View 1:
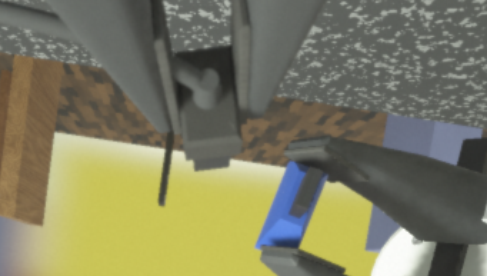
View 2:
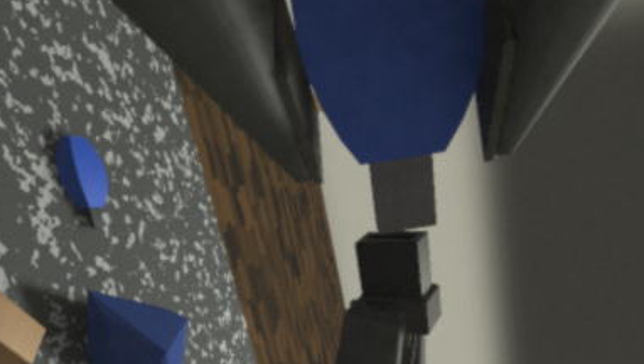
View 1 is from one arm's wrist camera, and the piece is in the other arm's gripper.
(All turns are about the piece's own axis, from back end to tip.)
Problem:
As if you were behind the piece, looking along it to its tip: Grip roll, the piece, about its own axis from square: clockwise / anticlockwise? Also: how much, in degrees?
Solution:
7° anticlockwise
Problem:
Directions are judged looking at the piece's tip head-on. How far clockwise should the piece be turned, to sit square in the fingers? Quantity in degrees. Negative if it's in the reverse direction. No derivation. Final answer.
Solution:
-7
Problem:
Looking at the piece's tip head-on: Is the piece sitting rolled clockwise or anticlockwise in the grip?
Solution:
Clockwise
